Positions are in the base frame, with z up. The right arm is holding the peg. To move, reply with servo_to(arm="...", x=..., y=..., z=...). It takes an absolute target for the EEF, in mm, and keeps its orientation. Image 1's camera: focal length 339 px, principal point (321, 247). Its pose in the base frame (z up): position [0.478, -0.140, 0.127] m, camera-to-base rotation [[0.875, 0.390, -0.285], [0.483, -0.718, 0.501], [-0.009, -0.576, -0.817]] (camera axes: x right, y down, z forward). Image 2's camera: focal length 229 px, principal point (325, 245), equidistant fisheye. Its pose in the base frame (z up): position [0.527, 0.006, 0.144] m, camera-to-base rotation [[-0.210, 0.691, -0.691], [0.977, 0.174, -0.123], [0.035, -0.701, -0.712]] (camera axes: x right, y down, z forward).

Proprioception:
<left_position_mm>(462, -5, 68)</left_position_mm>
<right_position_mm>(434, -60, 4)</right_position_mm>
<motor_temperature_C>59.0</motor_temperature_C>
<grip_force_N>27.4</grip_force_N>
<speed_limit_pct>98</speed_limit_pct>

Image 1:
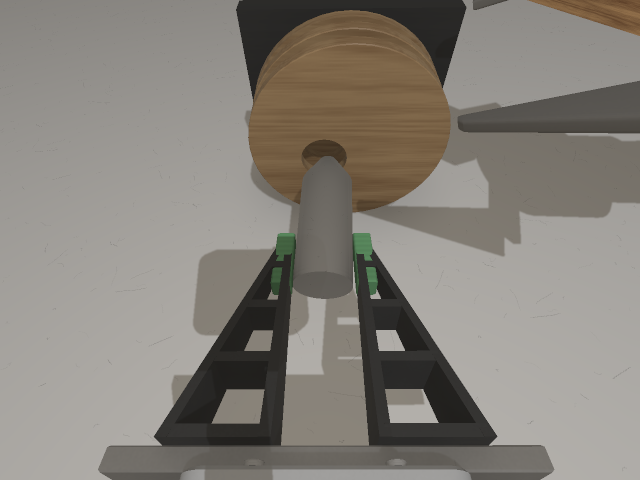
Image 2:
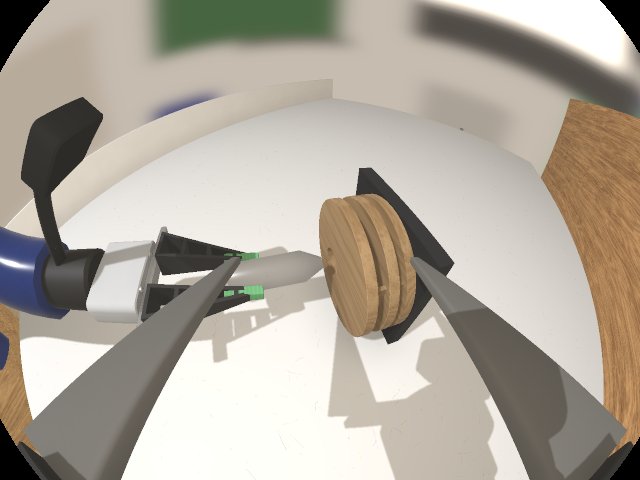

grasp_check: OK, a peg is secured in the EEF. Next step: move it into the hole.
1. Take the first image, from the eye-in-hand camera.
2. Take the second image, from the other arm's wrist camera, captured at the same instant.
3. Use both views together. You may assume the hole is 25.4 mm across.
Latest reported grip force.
27.4 N
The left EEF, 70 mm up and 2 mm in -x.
servo_to(arm="left", x=460, y=-5, z=138)
